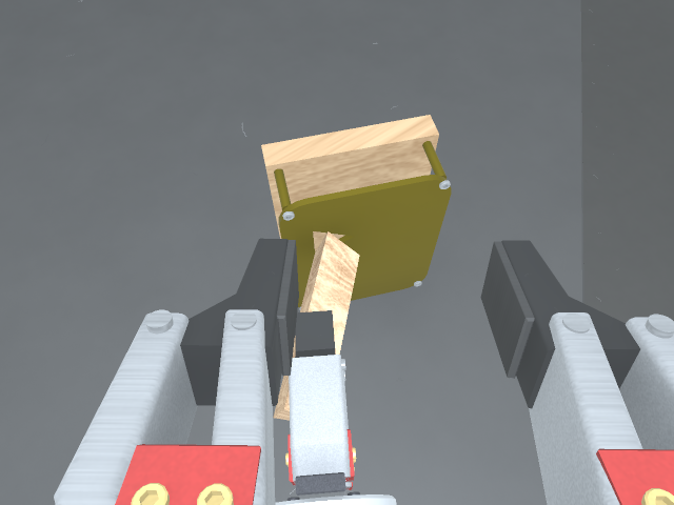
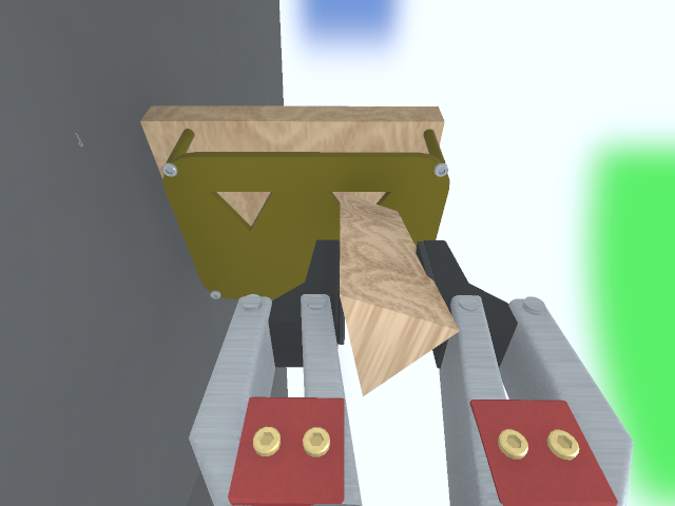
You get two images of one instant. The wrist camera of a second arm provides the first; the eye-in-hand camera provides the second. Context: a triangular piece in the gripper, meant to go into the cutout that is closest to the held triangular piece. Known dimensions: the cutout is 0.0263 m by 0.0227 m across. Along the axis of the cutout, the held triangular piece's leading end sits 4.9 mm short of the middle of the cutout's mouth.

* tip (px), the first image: [334, 246]
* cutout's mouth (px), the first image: [327, 241]
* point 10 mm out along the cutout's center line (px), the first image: [331, 257]
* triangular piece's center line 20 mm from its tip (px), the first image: [326, 279]
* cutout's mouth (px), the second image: [359, 206]
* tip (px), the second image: [363, 217]
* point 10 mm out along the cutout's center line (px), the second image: [360, 221]
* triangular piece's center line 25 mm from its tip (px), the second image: [366, 236]
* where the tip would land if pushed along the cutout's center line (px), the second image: [362, 210]
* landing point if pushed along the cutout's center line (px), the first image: [332, 239]

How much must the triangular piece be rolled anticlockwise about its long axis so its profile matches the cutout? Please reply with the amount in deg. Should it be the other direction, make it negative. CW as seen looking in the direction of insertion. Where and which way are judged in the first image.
18.1

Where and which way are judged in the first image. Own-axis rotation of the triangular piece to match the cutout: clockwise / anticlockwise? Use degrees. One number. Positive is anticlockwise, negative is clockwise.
18.1

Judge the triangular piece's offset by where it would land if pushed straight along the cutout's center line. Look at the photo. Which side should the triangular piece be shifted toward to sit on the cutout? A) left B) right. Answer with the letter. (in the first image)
A

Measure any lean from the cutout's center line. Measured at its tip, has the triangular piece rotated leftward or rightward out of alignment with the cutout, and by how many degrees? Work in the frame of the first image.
Rightward, 24.4°

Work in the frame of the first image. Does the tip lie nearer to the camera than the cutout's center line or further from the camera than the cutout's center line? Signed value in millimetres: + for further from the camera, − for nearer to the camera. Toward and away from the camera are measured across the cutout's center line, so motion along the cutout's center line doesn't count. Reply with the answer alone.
-1.4

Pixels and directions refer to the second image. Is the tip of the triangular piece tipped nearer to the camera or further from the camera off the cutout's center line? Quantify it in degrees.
24.4° further
